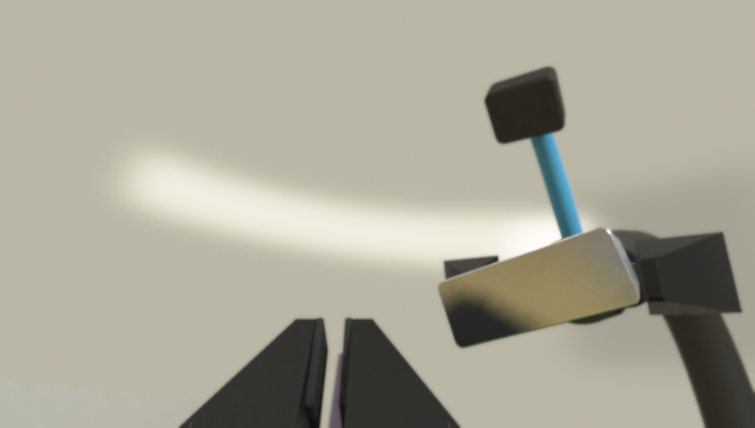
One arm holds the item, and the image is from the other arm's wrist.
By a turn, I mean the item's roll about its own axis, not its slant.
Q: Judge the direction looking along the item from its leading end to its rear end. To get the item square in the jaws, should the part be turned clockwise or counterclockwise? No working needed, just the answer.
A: Clockwise
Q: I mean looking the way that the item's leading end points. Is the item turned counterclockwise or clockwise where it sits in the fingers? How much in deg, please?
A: Clockwise, 13°
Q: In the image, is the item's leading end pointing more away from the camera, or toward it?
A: Toward
